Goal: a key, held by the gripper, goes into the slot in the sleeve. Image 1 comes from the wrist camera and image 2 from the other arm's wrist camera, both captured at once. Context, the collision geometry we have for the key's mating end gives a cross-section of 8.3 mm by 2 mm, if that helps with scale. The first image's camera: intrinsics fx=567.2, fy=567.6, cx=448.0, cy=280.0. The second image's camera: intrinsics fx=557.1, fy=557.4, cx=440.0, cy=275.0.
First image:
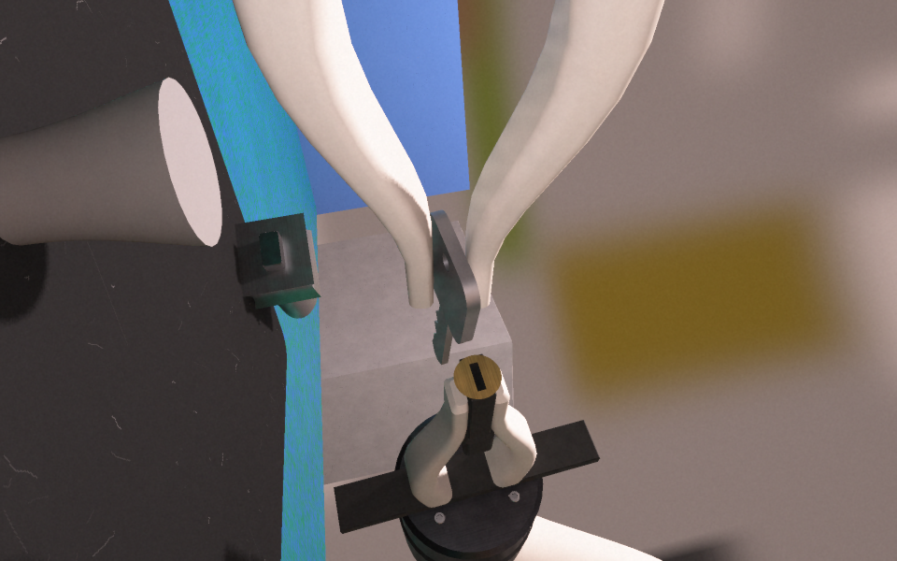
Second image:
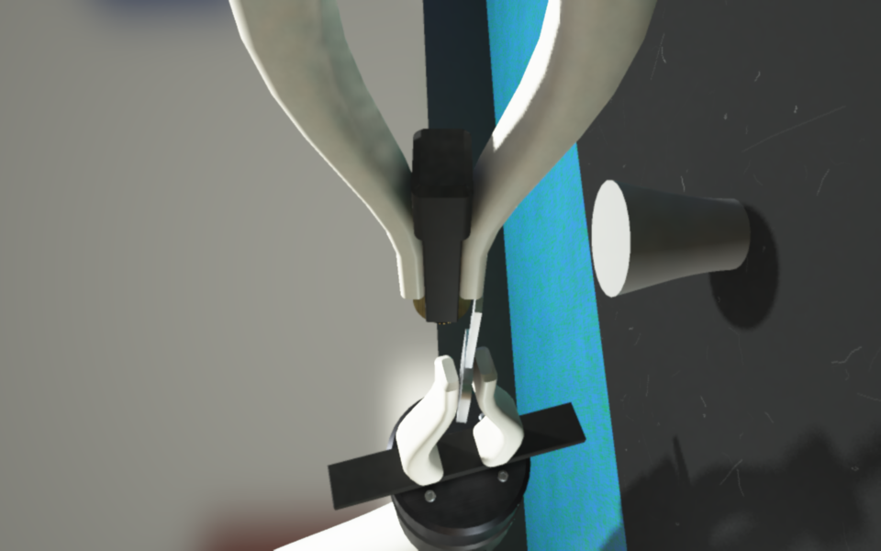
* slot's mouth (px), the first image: (477, 376)
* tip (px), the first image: (439, 355)
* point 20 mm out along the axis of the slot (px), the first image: (480, 344)
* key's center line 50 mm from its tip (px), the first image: (451, 264)
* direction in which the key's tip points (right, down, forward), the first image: [-0.07, 0.50, 0.86]
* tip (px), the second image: (479, 293)
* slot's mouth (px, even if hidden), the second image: (441, 298)
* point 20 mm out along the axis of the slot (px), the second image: (441, 336)
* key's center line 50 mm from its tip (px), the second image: (464, 384)
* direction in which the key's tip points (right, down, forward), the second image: [0.05, -0.63, -0.77]
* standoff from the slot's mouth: 0.008 m
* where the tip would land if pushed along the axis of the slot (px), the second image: (481, 277)
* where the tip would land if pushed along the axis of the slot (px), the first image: (439, 366)
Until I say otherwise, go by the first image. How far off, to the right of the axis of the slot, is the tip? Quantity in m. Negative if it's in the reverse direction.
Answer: -0.011
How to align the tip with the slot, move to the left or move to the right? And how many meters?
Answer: right, 0.011 m
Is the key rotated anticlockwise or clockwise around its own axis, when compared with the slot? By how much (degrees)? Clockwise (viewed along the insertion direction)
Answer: anticlockwise, 5°
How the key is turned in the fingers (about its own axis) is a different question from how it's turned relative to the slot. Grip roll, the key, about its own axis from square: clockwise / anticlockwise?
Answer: anticlockwise
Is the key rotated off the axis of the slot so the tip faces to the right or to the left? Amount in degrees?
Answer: left, 4°
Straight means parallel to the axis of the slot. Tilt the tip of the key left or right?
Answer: Right
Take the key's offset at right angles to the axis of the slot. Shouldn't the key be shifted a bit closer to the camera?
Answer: Yes
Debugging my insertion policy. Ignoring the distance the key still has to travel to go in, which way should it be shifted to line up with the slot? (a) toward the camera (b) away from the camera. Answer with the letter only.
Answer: a
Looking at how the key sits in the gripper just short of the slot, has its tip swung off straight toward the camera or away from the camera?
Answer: Its tip has swung 4° away from the camera.
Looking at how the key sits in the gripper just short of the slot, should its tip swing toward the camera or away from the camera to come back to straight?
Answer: Its tip should swing 4° toward the camera.
